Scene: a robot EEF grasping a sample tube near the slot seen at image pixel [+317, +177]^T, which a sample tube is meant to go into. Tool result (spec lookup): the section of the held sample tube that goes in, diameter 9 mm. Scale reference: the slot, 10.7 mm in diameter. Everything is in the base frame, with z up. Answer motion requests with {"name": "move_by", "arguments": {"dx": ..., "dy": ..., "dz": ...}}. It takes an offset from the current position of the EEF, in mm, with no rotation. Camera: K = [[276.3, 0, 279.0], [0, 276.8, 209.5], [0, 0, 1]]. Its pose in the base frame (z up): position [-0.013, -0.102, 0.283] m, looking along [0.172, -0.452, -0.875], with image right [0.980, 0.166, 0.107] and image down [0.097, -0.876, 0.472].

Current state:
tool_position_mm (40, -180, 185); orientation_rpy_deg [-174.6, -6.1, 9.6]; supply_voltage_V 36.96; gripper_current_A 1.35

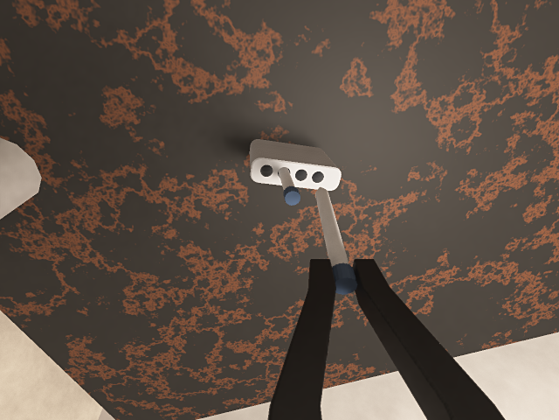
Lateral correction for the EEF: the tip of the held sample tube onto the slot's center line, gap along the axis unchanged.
{"name": "move_by", "arguments": {"dx": 10, "dy": -8, "dz": 0}}
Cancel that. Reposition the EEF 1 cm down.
{"name": "move_by", "arguments": {"dx": 0, "dy": 0, "dz": -10}}
